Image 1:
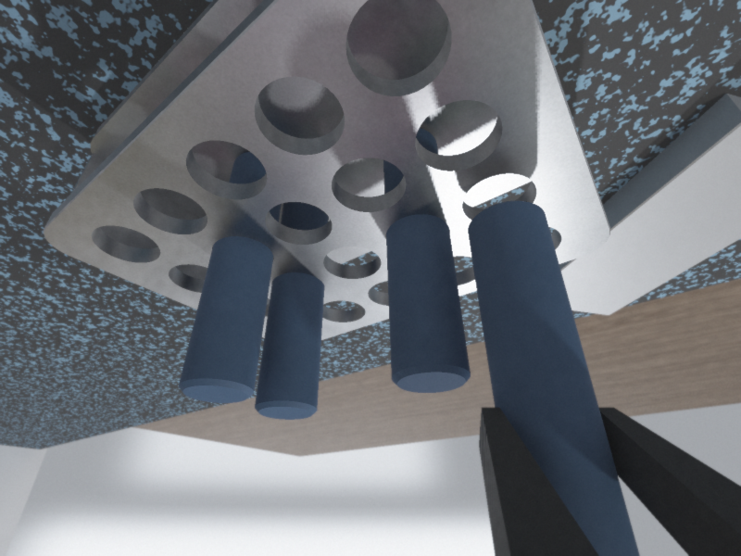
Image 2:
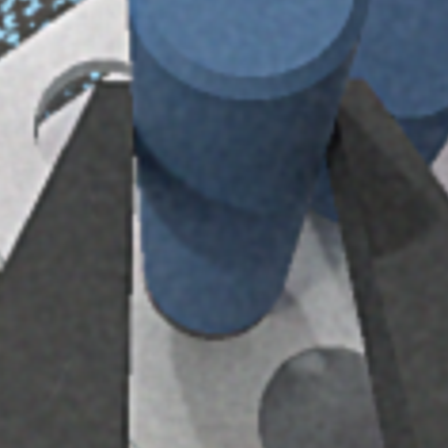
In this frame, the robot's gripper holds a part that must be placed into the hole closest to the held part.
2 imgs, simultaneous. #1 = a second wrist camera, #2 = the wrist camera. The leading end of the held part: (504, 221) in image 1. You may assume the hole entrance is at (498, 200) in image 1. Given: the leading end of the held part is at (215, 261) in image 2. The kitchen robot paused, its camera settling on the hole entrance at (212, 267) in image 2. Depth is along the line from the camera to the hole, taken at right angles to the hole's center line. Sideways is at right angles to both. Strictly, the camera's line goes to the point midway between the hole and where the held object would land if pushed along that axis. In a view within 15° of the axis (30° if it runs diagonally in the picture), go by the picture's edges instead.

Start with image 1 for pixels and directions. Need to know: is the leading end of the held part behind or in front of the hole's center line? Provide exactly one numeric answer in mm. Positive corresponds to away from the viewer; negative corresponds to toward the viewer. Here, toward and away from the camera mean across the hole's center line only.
-1

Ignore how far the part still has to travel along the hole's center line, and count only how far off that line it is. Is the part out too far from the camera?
No

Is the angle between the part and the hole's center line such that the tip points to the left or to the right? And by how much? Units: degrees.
Right, 1°

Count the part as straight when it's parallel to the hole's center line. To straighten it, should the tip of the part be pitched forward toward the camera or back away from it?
The tip should be pitched back away from the camera.

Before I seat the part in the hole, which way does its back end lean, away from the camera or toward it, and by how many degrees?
Away from the camera, by 3 degrees.
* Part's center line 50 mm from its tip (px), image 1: (540, 390)
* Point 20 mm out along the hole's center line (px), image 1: (511, 252)
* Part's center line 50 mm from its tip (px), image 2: (228, 152)
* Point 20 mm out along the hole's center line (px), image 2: (217, 239)
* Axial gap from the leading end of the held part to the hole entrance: 9 mm
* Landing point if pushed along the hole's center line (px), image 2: (213, 272)
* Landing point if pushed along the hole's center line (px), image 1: (499, 198)

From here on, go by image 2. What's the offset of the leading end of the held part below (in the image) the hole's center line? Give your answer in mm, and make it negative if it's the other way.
1

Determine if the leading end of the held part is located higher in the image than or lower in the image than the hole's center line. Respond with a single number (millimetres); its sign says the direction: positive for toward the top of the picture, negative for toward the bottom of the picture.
-1
